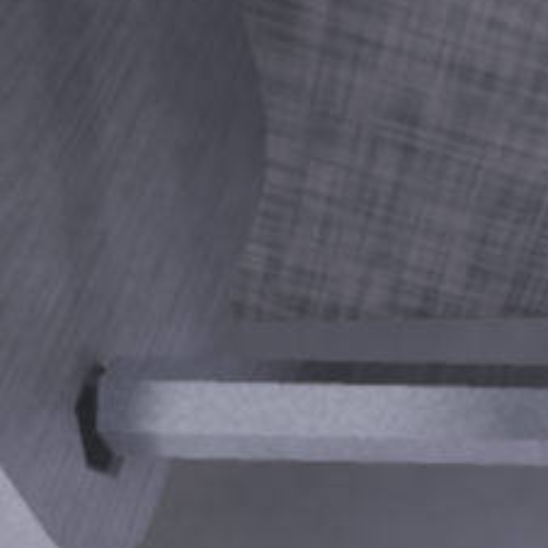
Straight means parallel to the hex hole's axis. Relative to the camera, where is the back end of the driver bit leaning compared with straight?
Away from the camera
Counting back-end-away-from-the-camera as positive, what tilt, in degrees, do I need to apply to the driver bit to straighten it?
-3 degrees
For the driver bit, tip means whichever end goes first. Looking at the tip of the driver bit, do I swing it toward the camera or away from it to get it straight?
Away
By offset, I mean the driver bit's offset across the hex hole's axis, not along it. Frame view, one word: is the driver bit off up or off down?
up
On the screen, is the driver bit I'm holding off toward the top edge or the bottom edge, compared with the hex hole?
top
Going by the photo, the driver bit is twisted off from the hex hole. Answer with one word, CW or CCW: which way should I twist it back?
CCW
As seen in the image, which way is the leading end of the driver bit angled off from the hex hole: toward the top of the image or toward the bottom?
top
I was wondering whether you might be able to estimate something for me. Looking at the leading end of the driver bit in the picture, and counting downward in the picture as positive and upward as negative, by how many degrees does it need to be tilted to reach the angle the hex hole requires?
+3°
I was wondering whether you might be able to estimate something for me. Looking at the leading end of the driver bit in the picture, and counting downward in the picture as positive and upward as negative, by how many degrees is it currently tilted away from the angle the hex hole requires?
-3°
